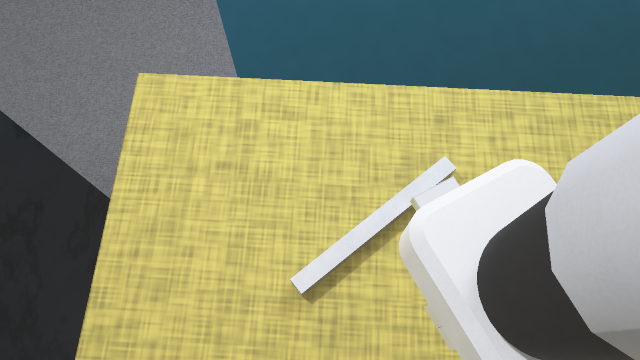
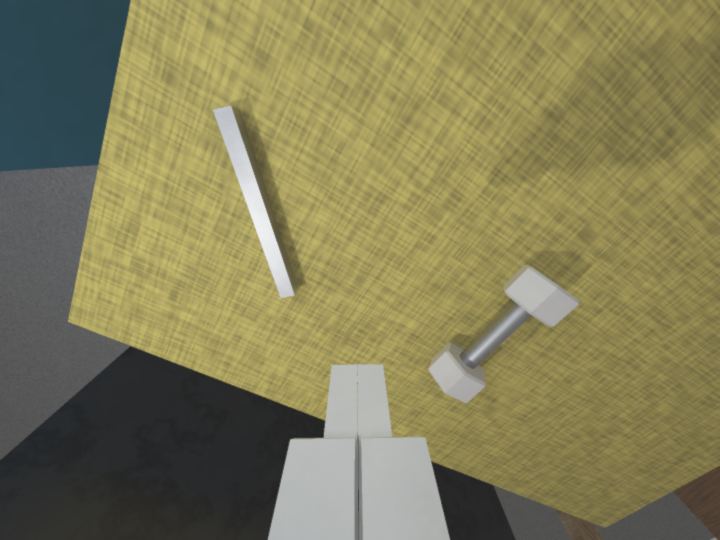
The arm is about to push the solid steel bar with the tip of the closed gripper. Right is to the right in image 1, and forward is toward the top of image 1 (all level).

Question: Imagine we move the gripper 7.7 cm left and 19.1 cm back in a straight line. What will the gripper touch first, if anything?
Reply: Nothing
